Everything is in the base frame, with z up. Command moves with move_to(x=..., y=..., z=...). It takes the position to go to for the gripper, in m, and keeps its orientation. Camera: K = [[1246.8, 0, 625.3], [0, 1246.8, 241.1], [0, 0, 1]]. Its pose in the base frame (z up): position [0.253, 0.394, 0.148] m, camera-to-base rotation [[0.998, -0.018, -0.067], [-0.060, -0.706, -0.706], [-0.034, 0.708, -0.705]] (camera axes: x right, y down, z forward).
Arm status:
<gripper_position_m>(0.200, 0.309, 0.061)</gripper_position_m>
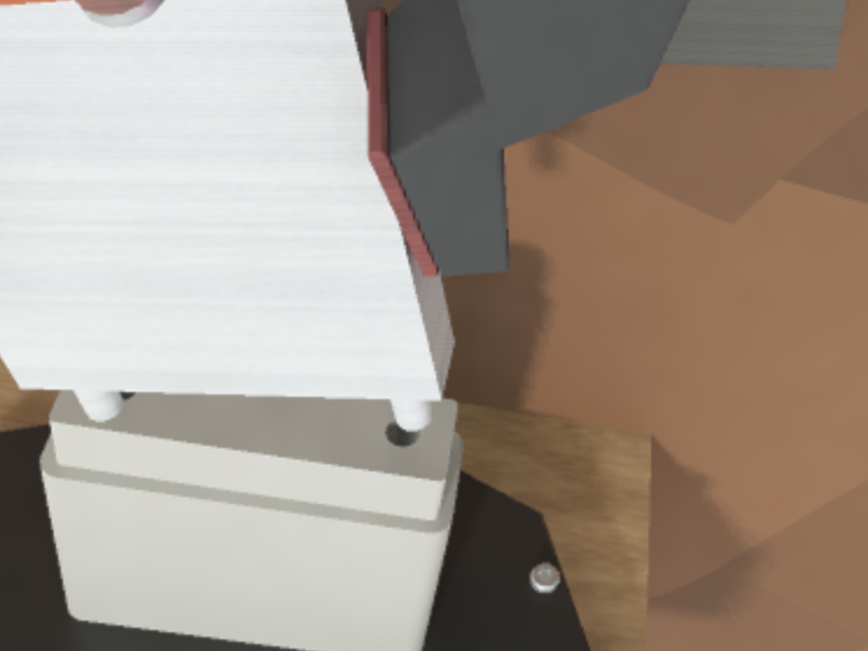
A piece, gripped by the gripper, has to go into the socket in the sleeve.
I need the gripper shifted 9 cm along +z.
move_to(x=0.200, y=0.309, z=0.151)
